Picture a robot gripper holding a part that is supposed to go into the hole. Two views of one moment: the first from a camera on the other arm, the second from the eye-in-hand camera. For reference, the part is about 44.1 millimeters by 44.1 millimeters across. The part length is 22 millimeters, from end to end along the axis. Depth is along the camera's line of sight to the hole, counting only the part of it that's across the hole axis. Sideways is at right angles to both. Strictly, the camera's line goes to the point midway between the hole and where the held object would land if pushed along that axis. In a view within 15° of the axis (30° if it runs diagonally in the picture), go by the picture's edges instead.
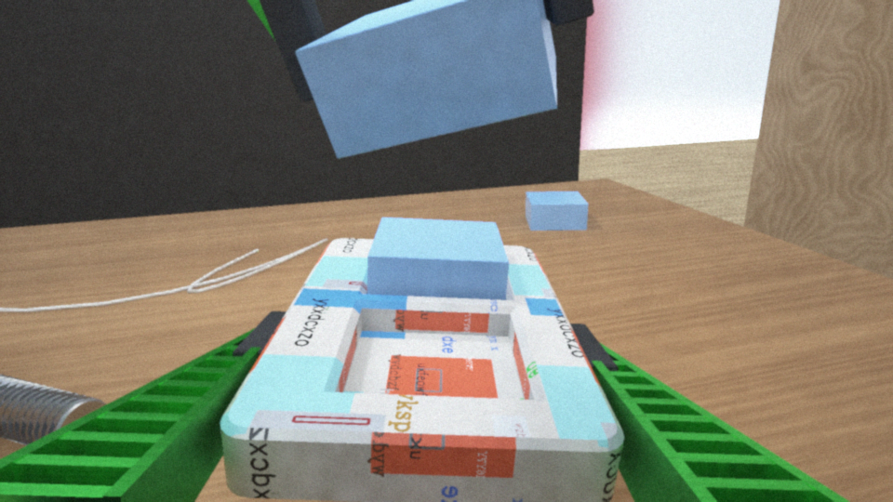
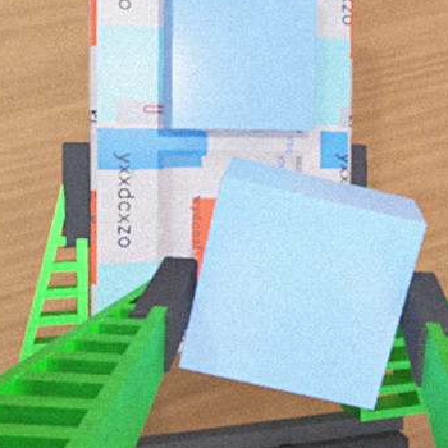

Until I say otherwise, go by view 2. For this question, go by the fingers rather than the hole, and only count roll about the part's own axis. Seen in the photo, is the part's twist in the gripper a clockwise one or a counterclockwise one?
It's a clockwise twist.
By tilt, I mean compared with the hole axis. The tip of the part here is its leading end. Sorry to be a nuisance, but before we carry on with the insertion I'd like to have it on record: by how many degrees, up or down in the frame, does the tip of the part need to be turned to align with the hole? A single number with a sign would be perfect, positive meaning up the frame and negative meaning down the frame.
-17°
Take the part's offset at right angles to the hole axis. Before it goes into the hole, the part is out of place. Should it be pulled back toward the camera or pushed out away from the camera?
Pulled back
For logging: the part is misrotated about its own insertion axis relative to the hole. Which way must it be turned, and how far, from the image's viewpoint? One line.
counterclockwise 11 degrees
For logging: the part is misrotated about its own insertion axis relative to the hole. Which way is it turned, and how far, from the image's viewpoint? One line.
clockwise 11 degrees
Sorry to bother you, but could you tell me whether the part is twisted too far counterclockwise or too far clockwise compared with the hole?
Clockwise
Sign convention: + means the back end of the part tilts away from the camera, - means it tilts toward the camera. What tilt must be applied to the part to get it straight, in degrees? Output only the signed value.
+12
